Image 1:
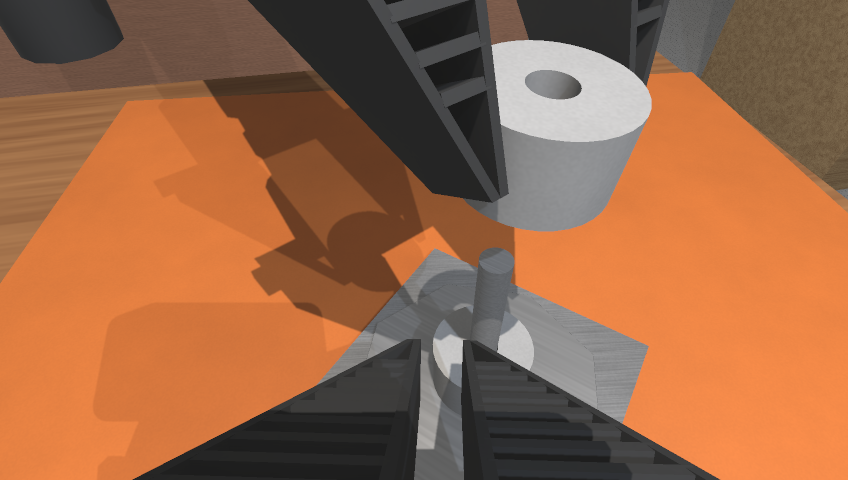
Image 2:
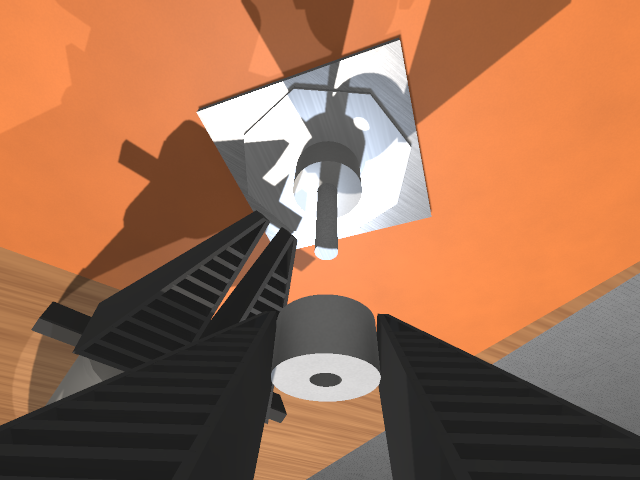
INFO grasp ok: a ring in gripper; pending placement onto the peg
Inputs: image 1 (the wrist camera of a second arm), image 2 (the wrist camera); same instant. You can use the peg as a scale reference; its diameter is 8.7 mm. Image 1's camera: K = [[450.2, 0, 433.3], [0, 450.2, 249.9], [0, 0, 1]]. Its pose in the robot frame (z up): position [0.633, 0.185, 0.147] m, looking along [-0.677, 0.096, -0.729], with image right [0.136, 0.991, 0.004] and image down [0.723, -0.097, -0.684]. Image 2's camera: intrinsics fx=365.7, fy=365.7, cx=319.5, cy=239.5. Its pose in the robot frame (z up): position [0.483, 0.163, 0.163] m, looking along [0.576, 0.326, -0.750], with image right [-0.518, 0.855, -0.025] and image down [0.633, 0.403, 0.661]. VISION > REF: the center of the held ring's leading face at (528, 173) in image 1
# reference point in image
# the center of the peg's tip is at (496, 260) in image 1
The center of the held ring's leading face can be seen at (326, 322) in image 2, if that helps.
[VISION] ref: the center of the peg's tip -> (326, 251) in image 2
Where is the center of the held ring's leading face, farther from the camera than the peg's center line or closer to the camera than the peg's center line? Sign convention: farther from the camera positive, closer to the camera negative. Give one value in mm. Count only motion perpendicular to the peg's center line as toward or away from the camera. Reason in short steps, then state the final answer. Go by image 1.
Image 1: leading end at (528, 173), peg at (496, 260)
Image 2: leading end at (326, 322), peg at (326, 251)
Let g be the gap along the axis, d the offset away from image 1's camera, and s the offset to the right in image 1
s ≈ 3.6 mm
In image 1 it looks 17.6 mm out along the axis: 0.68 g + 0.74 d - 0.02 s = 17.6
In image 2 it looks 22.7 mm out along the axis: 0.69 g - 0.44 d + 0.58 s = 22.7
Solving: g = 28.4 mm, d = -2.3 mm
So: -2.3
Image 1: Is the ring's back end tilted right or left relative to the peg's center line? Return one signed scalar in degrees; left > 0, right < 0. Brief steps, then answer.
Leading end at (528, 173)
10 mm back along its center line: (540, 129)
If it were straight, that would be at (537, 128)
The difference has a component of 3.2 px right
At about 5.74 px/mm, that's 3.2 / 5.74 = 0.6 mm
Its back end leans asin(0.6 / 10) = 3° that way, so its leading end points left
So: -3
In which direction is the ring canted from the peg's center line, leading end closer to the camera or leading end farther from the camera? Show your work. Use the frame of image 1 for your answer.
If it were straight, the ring would be seen about 54° from end-on
It's seen about 52° from end-on
Its back end leans 54 - 52 = 2° closer to the camera, so its leading end points farther from the camera
So: Farther
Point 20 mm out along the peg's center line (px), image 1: (506, 197)
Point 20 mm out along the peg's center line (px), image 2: (325, 293)
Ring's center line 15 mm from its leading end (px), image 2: (325, 367)
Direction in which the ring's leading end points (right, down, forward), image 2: [0.02, -0.71, 0.71]
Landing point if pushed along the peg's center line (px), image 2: (327, 260)
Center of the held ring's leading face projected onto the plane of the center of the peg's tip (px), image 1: (510, 270)
